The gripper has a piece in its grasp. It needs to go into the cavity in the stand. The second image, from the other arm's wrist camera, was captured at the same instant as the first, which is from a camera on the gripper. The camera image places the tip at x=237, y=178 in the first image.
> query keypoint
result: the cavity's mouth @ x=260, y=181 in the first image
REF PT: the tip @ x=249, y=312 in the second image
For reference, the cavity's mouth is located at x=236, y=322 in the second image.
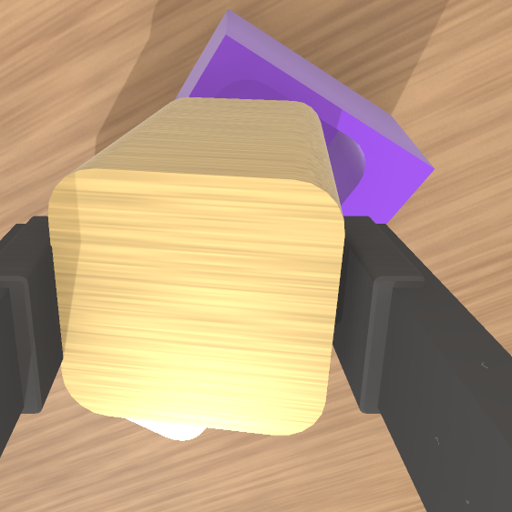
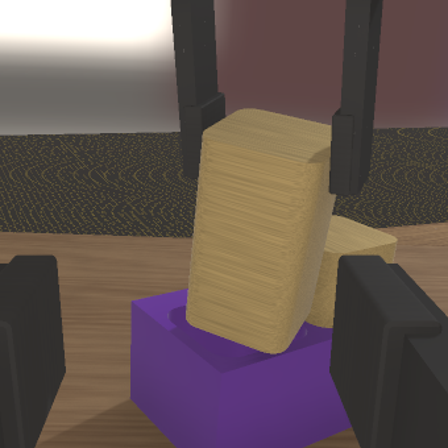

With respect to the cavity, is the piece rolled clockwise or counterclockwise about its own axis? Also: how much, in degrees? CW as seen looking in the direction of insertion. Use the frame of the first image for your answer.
counterclockwise, 31°
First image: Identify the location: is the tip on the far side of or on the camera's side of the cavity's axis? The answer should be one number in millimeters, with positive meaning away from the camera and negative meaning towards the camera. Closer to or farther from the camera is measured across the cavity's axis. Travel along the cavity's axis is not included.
-5
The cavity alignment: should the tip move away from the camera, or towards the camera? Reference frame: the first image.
away
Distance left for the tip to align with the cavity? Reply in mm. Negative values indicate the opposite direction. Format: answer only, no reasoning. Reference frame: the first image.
-7
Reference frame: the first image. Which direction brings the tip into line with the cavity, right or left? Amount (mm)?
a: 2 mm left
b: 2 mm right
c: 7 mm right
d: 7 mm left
c
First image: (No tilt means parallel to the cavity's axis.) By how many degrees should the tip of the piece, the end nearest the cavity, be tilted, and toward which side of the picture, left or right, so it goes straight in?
5° to the left
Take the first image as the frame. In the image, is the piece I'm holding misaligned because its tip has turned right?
Yes
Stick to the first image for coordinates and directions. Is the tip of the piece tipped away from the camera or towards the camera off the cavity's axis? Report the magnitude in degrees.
away, 8°
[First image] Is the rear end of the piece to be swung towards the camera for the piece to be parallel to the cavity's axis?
no
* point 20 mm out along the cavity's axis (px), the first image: x=263, y=211
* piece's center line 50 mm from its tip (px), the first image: x=213, y=244
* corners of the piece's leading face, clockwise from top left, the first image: x=159, y=95, x=324, y=101, x=309, y=256, x=161, y=245
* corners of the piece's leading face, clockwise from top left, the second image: x=223, y=273, x=315, y=303, x=281, y=358, x=178, y=321
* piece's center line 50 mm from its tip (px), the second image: x=266, y=204
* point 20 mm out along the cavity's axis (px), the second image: x=239, y=280
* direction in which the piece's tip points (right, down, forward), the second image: [-0.09, 0.85, 0.53]
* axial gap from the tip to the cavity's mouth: 9 mm
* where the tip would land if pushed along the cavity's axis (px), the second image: x=247, y=330
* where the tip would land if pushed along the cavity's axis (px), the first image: x=236, y=166
